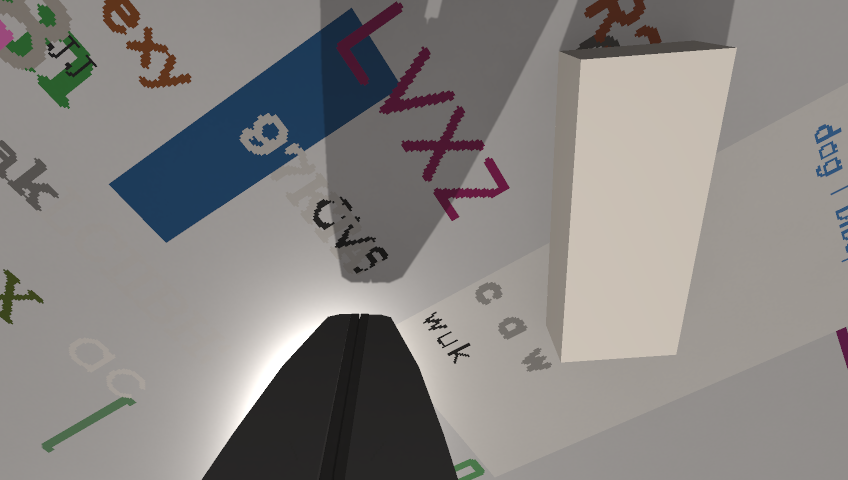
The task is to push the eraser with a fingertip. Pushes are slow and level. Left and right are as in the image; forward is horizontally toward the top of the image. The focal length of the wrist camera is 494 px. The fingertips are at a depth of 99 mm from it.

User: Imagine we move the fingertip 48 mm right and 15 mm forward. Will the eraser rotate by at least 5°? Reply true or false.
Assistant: true
